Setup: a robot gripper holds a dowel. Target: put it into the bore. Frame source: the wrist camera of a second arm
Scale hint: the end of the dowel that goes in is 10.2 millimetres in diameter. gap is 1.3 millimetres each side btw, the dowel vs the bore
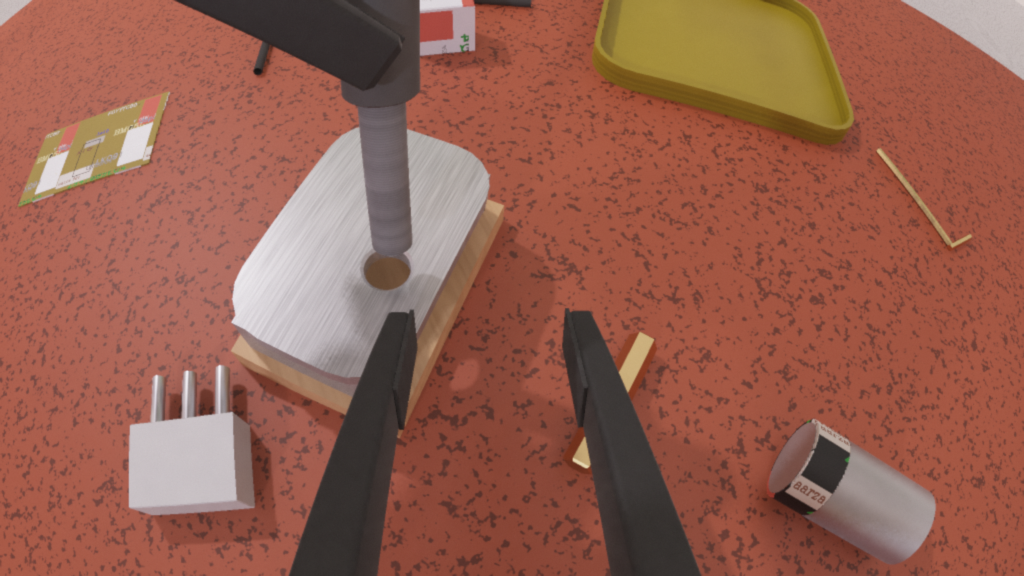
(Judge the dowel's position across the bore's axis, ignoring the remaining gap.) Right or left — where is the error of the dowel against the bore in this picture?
Right

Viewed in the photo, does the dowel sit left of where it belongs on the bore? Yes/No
No

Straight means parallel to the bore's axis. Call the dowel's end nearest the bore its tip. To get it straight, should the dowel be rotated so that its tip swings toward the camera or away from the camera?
Away from the camera

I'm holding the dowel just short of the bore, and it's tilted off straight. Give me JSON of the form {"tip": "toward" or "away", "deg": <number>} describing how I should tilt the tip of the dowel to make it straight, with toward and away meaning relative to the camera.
{"tip": "away", "deg": 17}

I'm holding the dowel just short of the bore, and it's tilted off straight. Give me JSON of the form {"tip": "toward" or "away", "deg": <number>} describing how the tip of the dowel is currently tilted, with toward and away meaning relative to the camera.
{"tip": "toward", "deg": 17}
